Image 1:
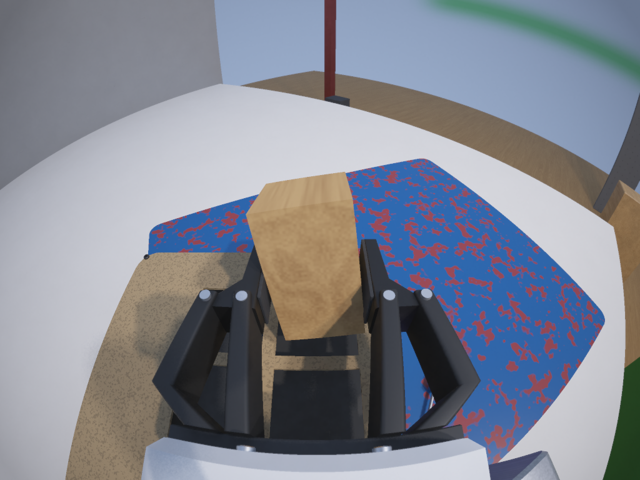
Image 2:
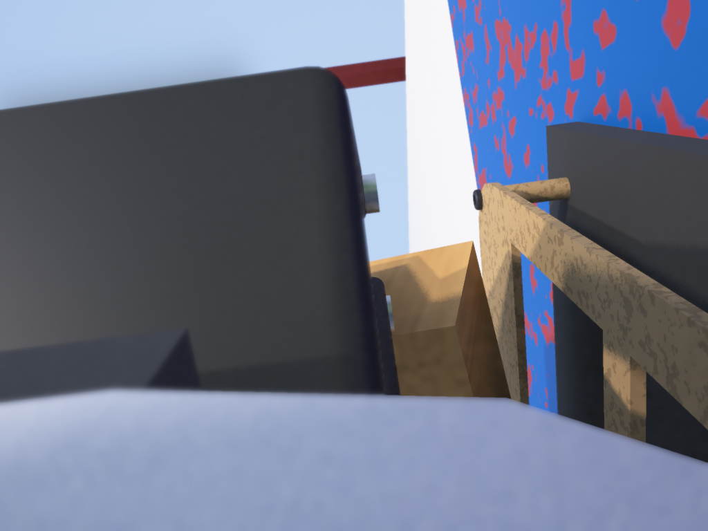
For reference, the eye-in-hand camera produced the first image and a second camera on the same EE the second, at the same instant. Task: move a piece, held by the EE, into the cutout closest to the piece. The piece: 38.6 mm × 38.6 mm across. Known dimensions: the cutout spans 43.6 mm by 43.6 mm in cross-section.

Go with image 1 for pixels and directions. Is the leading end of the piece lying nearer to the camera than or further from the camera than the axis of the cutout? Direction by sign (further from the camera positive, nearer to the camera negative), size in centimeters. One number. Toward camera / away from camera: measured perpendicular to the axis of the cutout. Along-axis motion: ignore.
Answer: 0.04
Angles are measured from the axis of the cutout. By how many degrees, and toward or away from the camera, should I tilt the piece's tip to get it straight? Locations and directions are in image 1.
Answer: 14.9 degrees, away from the camera.
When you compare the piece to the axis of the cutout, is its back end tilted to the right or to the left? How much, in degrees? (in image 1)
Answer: Left, 8.5°
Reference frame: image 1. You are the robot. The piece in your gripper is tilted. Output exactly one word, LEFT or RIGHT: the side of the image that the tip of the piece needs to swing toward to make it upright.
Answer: LEFT
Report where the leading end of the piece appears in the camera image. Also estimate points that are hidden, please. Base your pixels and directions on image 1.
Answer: (324, 310)
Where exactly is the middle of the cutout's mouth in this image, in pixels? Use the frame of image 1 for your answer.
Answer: (316, 320)
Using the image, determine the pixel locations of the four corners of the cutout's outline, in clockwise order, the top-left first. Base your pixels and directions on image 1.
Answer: (281, 289), (352, 289), (358, 355), (274, 355)
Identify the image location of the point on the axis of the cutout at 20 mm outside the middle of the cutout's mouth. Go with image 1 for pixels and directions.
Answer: (316, 300)
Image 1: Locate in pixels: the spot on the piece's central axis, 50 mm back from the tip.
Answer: (308, 225)
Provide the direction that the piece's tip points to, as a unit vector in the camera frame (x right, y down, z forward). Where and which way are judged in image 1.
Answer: [0.15, 0.87, 0.48]
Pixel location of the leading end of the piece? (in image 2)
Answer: (491, 380)
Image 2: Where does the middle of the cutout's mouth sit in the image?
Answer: (551, 398)
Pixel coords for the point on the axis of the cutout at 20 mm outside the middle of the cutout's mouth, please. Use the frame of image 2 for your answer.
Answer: (434, 412)
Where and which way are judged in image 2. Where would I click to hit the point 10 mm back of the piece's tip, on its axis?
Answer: (434, 388)
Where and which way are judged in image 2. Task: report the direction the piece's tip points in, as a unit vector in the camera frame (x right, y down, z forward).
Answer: [0.93, -0.19, -0.32]
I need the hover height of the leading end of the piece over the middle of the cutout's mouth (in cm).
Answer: 0.98 cm
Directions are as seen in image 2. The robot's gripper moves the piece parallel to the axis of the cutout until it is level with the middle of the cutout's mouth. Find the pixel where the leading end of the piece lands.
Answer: (550, 373)
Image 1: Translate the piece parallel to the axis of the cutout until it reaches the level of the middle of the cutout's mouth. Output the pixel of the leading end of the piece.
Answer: (324, 319)
